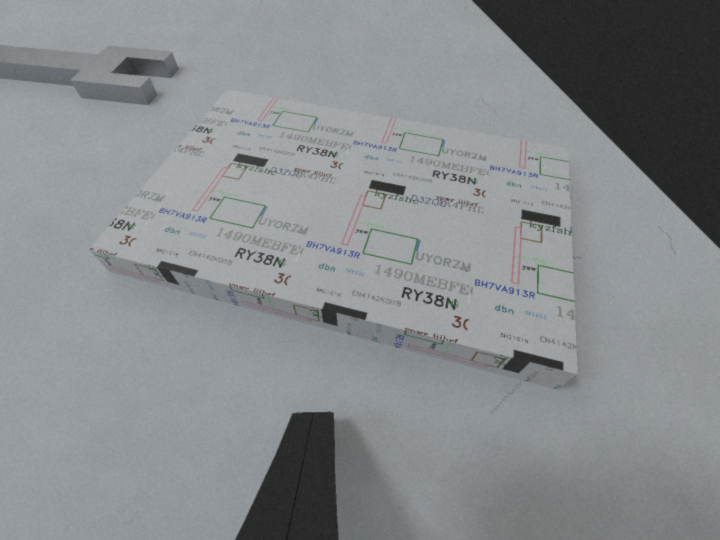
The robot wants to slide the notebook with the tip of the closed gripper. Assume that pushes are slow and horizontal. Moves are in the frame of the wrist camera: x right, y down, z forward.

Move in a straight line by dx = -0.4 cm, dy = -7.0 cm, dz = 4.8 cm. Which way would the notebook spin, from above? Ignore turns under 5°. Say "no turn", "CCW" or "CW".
CW
